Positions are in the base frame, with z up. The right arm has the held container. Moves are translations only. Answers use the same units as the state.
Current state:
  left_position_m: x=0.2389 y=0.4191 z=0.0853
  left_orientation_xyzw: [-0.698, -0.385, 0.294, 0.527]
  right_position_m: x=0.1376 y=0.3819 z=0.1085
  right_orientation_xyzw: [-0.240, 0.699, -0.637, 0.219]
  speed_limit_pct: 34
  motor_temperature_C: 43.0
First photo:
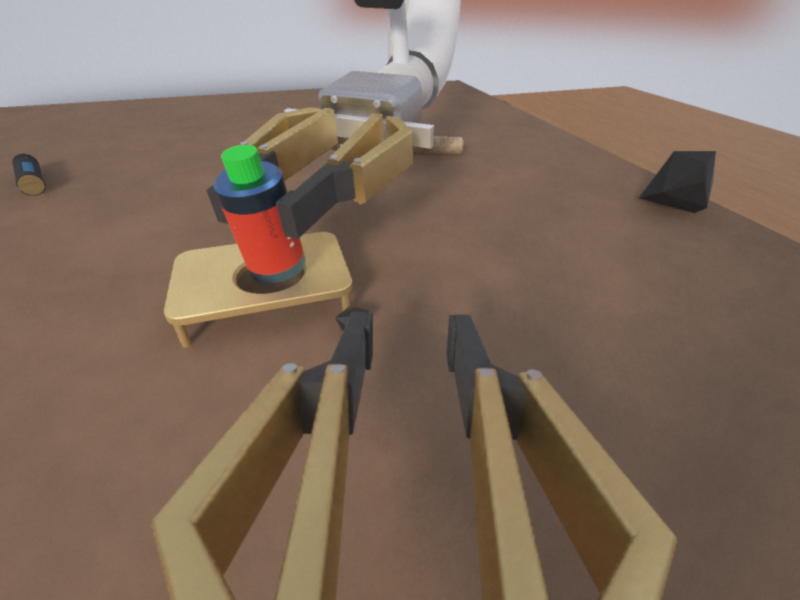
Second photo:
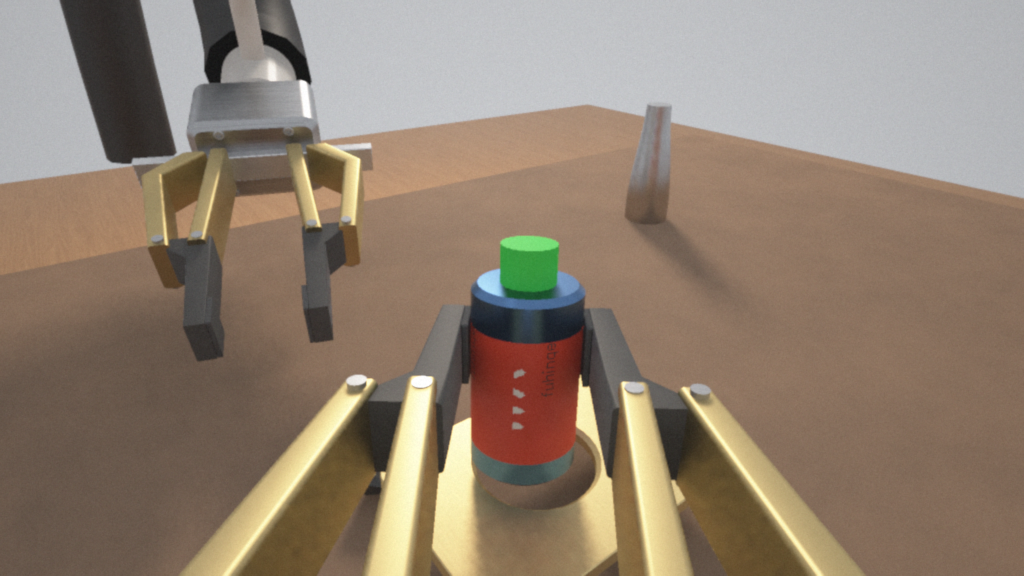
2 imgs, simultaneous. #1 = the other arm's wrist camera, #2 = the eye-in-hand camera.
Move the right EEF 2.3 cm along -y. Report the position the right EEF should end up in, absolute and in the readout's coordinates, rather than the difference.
x=0.1376 y=0.3589 z=0.1085
